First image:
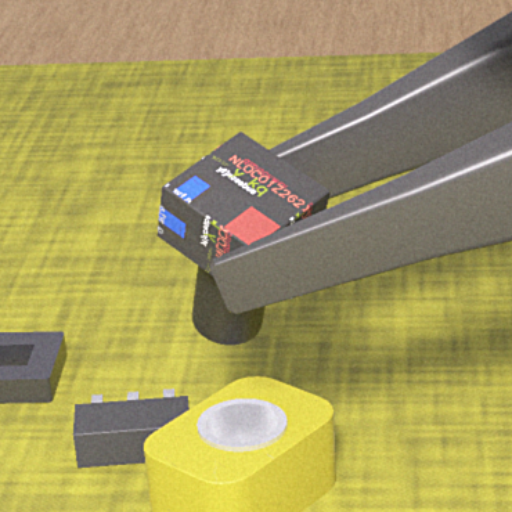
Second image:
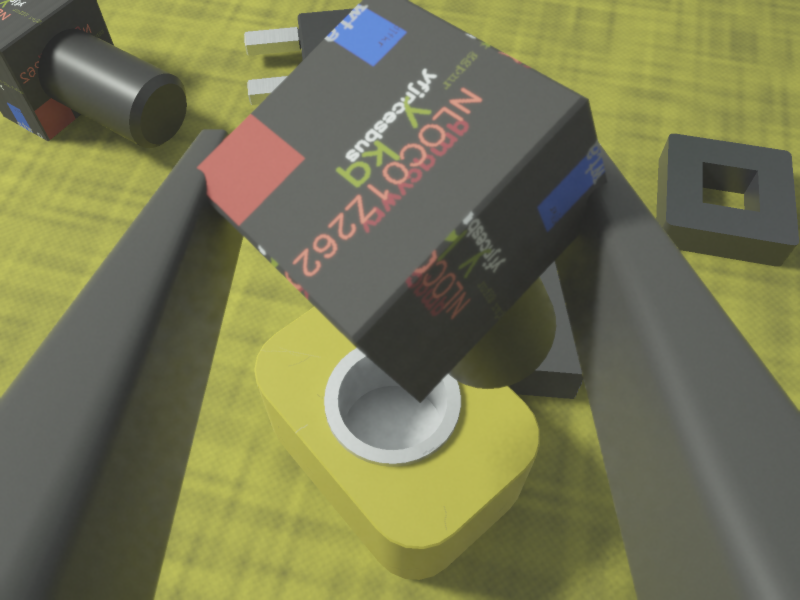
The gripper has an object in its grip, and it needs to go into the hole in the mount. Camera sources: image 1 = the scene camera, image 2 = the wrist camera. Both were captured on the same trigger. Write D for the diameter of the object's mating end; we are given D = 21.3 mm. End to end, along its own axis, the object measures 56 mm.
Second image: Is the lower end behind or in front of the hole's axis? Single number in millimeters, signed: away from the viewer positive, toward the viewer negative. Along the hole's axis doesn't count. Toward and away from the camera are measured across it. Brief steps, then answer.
The second image: lower end at (495, 332), hole at (392, 398)
The first image: lower end at (226, 322), hole at (242, 422)
Let g be the gap along the axis, d the offset away from the second image's camera, and s the offset to the right in the second image
s ≈ 17.2 mm
In the second image it looks 10.9 mm out along the axis: 0.42 g + 0.9 d - 0.13 s = 10.9
In the first image it looks 30.2 mm out along the axis: 0.85 g + 0.01 d + 0.53 s = 30.2
Solving: g = 24.8 mm, d = 3.0 mm
So: 3.0

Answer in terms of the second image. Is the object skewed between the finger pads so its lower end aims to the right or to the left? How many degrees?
right, 21°

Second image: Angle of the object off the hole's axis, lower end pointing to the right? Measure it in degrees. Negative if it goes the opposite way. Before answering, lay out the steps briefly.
Lower end at (495, 332)
50 mm back along its center line: (386, 170)
If it were straight, that would be at (544, 111)
The difference has a component of 151.5 px to the left
At about 8.87 px/mm, that's 151.5 / 8.87 = 17.1 mm
Its back end leans asin(17.1 / 50) = 20° that way, so its lower end points to the right
So: 20

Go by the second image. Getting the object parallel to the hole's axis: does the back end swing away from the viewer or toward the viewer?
away
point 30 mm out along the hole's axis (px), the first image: (236, 334)
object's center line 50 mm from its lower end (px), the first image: (244, 202)
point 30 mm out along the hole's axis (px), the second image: (391, 320)
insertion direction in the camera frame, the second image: [0.00, 0.53, 0.85]
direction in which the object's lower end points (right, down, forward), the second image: [0.35, 0.40, 0.84]
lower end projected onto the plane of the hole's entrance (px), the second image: (481, 394)
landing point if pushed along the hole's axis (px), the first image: (231, 393)

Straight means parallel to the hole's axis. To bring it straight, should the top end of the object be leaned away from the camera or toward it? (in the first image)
Lean it 20 degrees away from the camera.
